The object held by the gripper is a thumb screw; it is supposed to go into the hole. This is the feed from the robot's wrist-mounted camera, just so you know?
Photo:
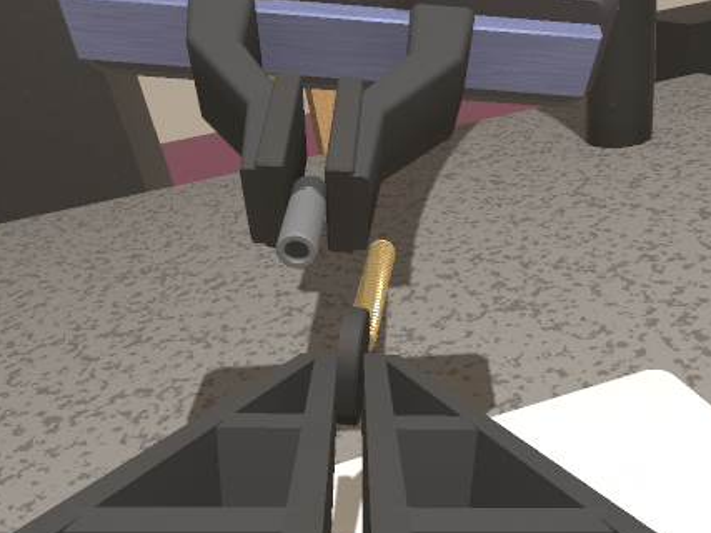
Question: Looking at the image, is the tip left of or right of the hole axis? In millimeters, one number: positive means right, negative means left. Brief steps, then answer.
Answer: Tip at [382, 250], hole at [296, 252]
Gap along the axis ≈ 17.1 mm
Pushed straight in, it lands at [386, 196]
Its miss has a component of 79.2 px right
Scale that way ≈ 5.79 px/mm
Offset = 79.2 / 5.79 = 13.7 mm
So: 13.7

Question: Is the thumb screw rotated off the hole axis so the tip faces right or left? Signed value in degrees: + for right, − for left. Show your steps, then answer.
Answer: Tip at [382, 250]
30 mm back along its center line: [349, 381]
If it were straight, that would be at [372, 389]
The difference has a component of 23.9 px left
At about 8.61 px/mm, that's 23.9 / 8.61 = 2.8 mm
Its rear end leans asin(2.8 / 30) = 5° that way, so its tip points right
So: 5

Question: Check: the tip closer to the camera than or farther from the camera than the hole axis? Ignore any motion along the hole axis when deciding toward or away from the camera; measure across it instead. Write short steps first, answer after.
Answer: Tip at [382, 250], hole at [296, 252]
Gap along the axis ≈ 17.1 mm
Pushed straight in, it lands at [386, 196]
Its miss has a component of 71.8 px closer to the camera
Scale that way ≈ 5.04 px/mm
Offset = 71.8 / 5.04 = 14.2 mm
So: Closer
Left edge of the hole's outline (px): [284, 250]
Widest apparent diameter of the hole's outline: 25 px
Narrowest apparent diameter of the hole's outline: 20 px
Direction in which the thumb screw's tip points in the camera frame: [0.10, -0.63, 0.77]
